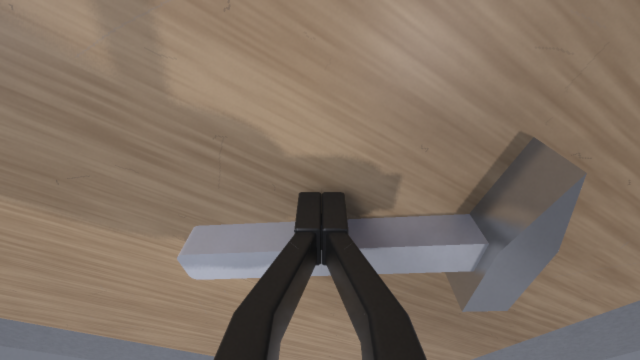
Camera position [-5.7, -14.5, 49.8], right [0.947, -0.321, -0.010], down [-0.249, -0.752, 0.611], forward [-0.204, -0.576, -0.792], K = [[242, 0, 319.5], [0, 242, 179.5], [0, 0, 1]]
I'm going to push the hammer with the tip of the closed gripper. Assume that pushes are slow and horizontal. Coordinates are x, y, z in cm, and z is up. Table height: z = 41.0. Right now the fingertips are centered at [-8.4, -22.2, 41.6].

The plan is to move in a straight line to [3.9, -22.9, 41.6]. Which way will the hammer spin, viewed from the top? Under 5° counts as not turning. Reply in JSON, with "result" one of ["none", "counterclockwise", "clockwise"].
{"result": "clockwise"}
